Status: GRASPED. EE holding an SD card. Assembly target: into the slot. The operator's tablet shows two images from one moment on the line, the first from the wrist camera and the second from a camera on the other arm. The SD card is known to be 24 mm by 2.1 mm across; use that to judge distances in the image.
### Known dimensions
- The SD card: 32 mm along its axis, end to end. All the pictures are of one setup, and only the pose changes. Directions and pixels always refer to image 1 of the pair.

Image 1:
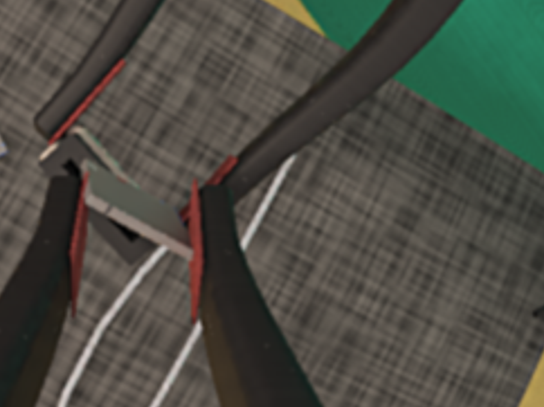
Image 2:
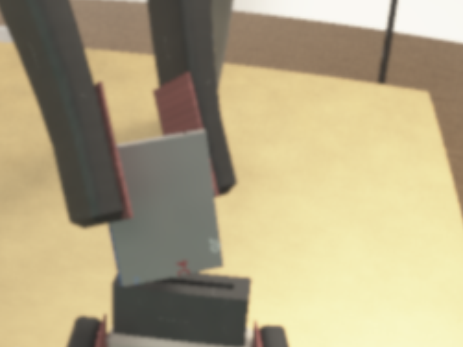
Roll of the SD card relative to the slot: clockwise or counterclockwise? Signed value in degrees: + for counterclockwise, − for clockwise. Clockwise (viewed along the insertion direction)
17.1

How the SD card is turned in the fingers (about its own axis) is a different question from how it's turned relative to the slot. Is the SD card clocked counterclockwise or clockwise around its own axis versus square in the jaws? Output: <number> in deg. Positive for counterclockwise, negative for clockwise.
-28.2

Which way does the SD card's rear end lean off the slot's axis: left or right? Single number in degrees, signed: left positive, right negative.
-6.3

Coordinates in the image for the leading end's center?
(128, 187)

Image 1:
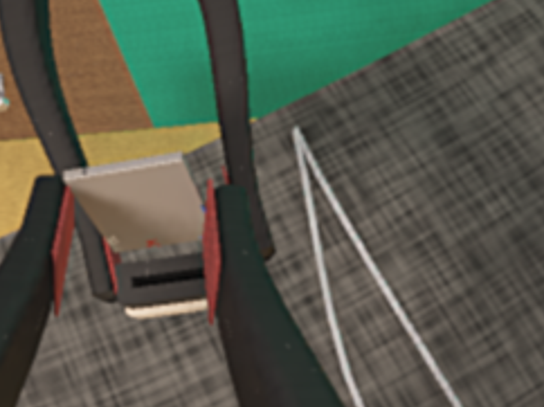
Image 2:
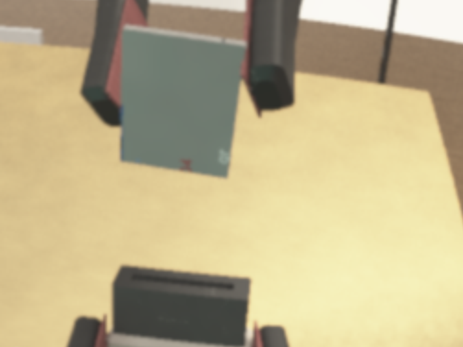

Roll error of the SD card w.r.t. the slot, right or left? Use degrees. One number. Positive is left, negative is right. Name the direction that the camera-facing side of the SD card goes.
1.3

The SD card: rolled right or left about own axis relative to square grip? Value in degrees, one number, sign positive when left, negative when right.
-3.2

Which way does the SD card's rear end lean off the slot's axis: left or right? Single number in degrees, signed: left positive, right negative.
6.2

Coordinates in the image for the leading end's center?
(165, 241)
